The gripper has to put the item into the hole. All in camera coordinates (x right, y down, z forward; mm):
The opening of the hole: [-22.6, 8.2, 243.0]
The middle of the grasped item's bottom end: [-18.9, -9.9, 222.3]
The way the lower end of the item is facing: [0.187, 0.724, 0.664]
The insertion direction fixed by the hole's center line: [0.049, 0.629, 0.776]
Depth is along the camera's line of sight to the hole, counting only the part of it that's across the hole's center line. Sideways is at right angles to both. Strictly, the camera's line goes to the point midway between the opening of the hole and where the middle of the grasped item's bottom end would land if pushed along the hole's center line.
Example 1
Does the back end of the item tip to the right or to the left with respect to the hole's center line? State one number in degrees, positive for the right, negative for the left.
-6.2
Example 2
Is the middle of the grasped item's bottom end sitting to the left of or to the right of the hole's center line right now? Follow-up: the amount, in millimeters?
Right, 5.2 mm
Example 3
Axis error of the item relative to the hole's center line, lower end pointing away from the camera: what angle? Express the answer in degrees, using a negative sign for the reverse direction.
-9.8
